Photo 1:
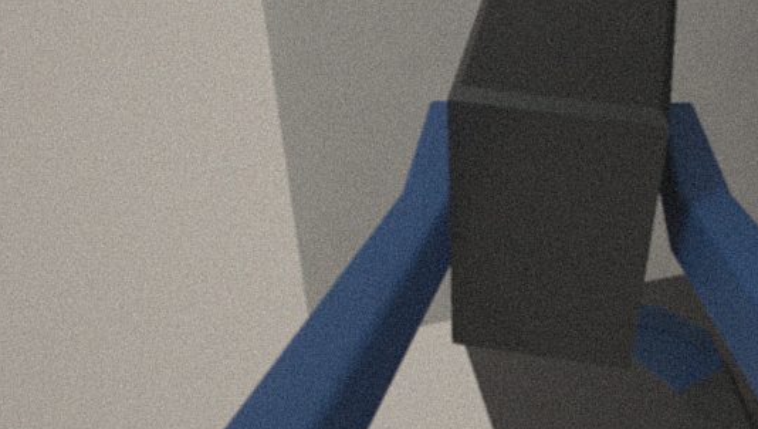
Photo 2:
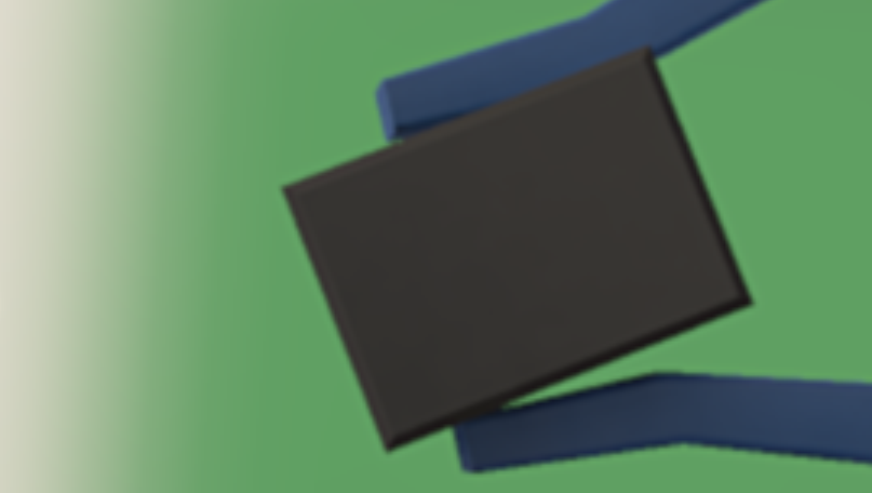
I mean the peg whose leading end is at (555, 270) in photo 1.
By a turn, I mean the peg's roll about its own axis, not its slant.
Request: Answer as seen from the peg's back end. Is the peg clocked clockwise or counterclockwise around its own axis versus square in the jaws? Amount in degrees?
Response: clockwise, 9 degrees
